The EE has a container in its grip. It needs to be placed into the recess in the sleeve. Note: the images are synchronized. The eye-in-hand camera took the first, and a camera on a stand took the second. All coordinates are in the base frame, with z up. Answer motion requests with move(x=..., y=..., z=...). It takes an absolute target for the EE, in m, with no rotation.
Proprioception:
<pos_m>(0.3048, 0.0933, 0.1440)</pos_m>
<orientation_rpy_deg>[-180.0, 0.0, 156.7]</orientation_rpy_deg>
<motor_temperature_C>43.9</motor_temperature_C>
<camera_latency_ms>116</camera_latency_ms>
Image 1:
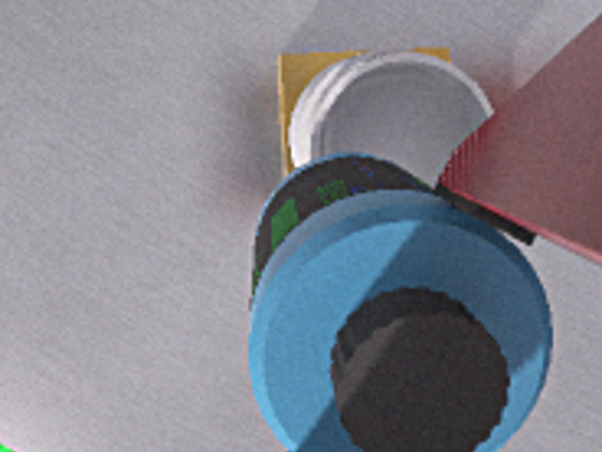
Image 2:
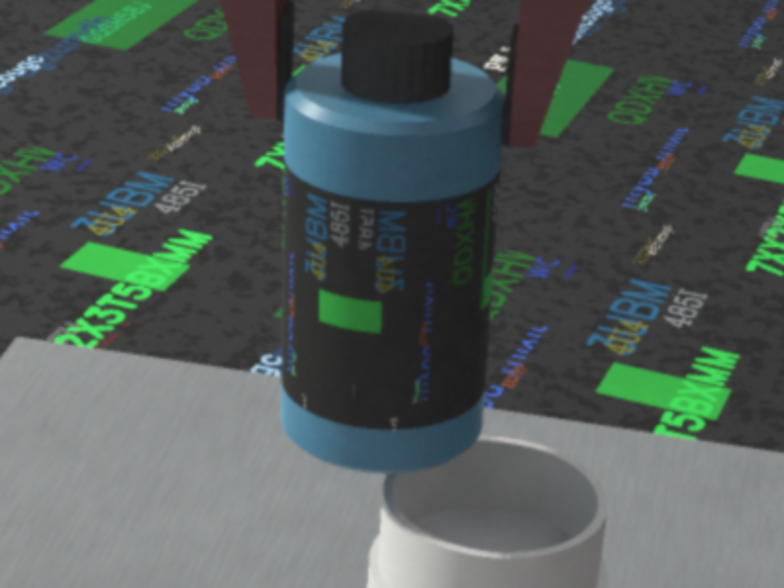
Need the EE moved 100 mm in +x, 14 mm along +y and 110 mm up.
move(x=0.4048, y=0.1073, z=0.2540)
